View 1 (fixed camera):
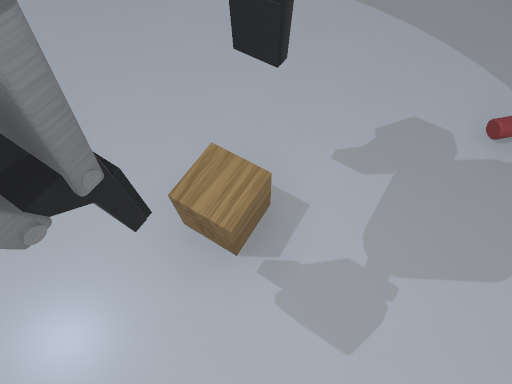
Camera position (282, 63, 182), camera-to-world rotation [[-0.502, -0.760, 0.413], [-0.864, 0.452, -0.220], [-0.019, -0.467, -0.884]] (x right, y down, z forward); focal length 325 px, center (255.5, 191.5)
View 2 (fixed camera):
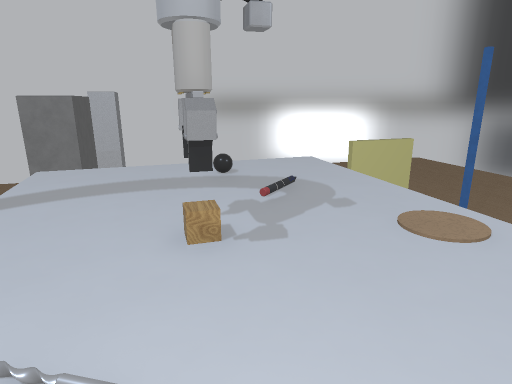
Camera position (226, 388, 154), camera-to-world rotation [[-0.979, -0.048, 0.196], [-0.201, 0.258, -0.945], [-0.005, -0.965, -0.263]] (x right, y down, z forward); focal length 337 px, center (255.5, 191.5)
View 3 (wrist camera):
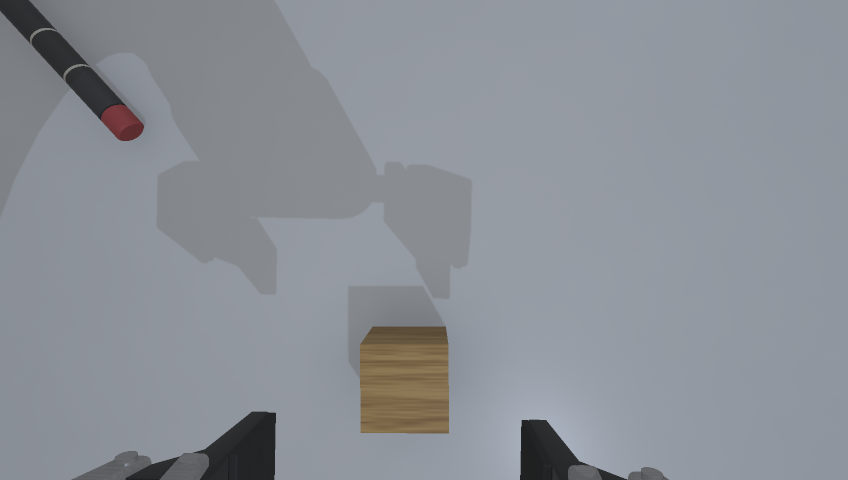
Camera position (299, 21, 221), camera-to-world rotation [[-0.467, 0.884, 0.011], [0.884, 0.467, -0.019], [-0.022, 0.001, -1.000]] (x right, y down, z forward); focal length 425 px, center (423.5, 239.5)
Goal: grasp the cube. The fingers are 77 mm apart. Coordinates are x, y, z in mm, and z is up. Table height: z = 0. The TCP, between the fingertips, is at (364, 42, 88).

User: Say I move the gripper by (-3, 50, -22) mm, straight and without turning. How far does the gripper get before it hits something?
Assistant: All the way
